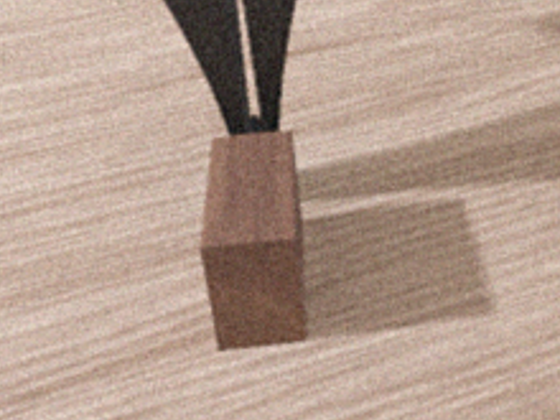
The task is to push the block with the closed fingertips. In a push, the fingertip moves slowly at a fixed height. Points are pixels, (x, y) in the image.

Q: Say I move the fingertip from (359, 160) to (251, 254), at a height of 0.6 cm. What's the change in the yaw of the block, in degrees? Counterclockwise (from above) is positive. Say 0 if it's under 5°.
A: 34
